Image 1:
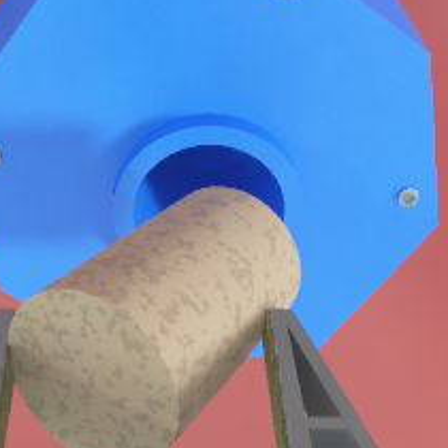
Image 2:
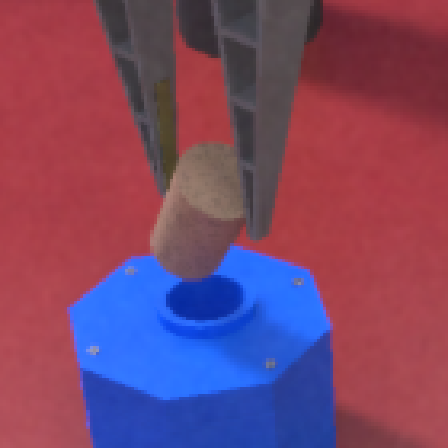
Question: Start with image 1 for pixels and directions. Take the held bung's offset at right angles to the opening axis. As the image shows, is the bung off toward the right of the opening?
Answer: Yes

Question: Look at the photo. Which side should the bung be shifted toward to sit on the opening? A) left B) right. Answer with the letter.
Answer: A

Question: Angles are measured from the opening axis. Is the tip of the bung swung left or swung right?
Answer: It's swung right.

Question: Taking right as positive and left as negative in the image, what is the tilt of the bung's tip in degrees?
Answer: 31.0°

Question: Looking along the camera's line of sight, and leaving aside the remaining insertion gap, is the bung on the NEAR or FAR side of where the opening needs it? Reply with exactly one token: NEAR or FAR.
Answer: NEAR

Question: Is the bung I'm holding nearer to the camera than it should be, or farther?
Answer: It's nearer than it should be.

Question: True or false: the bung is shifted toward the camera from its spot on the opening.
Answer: True

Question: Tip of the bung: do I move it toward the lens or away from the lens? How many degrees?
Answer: Toward the lens, 7.7°
